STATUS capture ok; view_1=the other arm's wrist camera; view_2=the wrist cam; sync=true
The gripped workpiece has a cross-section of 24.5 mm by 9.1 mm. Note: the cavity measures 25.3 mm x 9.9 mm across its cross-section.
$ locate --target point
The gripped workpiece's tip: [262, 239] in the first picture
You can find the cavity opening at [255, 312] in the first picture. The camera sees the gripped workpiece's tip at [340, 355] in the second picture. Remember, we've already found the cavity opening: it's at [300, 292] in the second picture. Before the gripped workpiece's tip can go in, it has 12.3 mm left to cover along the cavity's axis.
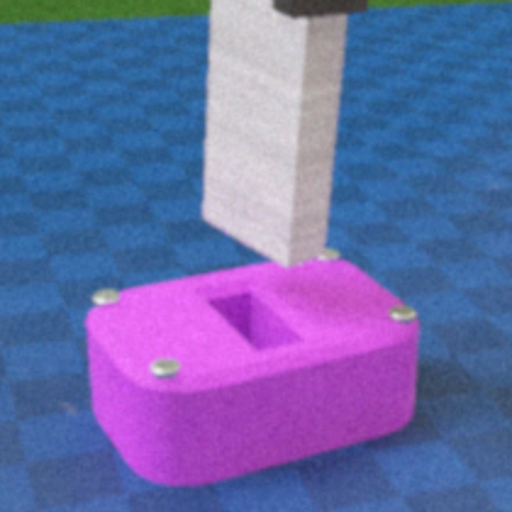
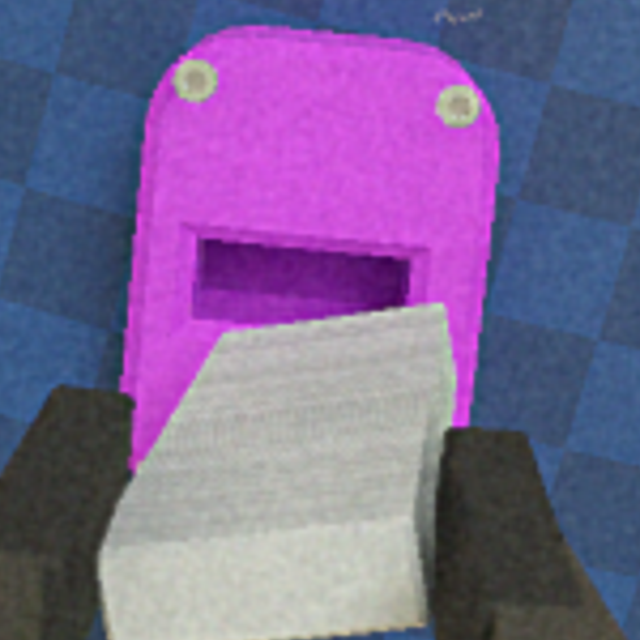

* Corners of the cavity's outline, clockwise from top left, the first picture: [205, 291], [250, 282], [308, 334], [260, 345]
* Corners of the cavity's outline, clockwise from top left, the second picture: [195, 240], [413, 262], [403, 343], [188, 322]
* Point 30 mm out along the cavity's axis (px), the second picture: [293, 355]
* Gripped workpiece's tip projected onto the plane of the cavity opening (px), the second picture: [340, 330]
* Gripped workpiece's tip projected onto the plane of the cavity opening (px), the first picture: [262, 297]
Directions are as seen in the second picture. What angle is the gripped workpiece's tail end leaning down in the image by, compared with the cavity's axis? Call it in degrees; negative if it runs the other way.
1
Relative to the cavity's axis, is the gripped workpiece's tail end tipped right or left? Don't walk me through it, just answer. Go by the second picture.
Left
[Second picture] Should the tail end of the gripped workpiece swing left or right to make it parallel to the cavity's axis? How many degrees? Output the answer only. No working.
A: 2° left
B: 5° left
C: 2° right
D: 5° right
D
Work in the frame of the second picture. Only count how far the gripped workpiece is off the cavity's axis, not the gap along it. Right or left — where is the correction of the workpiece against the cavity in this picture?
Left
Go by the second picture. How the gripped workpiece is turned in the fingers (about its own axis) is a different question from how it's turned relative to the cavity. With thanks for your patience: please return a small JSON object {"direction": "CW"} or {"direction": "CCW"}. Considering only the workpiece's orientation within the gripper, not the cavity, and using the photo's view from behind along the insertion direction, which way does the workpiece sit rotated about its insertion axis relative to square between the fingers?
{"direction": "CCW"}
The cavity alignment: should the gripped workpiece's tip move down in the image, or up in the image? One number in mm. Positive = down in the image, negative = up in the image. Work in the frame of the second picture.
-4.4
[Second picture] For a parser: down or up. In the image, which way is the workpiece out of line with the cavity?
down
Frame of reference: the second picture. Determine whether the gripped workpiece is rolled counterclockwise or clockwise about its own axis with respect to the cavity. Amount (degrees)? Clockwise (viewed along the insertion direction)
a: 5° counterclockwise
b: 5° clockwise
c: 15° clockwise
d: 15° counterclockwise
d
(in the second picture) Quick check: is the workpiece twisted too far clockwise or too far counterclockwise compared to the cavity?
counterclockwise
